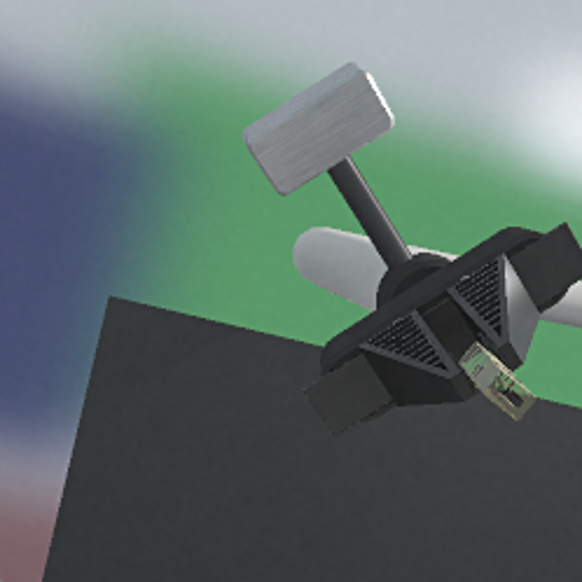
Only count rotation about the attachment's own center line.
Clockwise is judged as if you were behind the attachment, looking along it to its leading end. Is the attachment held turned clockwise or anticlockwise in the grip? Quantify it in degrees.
19.4° clockwise

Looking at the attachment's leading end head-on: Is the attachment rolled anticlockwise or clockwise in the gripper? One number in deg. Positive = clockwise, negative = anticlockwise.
-19.4

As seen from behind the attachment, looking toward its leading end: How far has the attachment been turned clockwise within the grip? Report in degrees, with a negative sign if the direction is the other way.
19.4

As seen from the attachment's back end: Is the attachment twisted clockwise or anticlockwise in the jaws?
Clockwise
